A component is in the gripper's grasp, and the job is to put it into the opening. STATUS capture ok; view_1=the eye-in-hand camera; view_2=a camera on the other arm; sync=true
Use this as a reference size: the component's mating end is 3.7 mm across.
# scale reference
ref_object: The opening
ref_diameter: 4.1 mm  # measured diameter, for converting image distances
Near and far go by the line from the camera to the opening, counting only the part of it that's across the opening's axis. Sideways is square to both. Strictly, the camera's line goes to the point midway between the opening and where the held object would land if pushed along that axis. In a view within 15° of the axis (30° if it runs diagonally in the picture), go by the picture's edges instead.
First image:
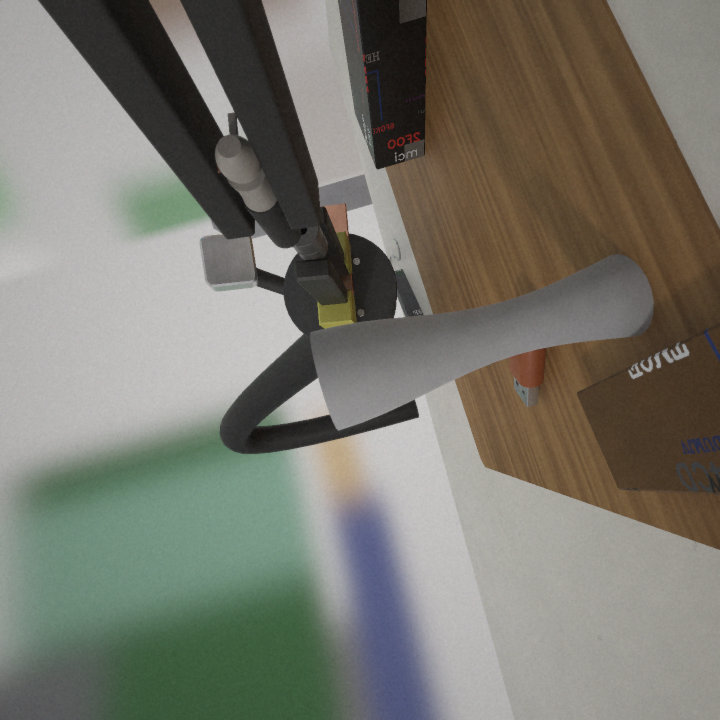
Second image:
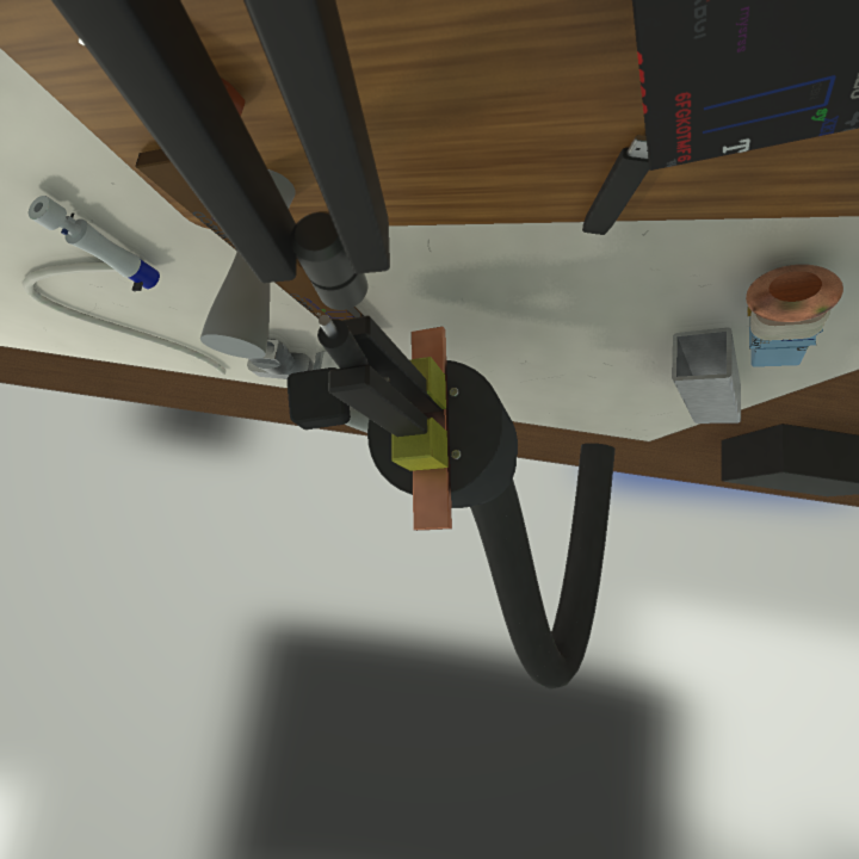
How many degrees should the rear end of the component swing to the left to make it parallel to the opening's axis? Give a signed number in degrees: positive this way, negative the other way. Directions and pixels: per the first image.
1
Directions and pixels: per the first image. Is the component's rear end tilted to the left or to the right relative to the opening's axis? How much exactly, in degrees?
1° right
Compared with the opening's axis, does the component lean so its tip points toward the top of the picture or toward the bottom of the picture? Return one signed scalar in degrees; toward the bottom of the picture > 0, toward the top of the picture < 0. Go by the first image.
1
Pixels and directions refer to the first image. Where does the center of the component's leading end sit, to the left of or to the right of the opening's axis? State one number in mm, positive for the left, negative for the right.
0.1
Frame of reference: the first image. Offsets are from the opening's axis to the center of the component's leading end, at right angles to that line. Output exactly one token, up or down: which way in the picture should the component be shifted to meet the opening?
up
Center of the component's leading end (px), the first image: (291, 242)
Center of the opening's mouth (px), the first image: (301, 229)
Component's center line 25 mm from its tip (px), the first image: (273, 213)
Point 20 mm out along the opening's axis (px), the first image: (288, 208)
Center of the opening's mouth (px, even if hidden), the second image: (343, 288)
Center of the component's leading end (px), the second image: (324, 320)
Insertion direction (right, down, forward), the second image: [-0.08, -0.28, -0.96]
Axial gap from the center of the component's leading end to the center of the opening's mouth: 14.7 mm
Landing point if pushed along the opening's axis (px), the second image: (308, 294)
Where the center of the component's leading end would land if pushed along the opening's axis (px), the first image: (301, 254)
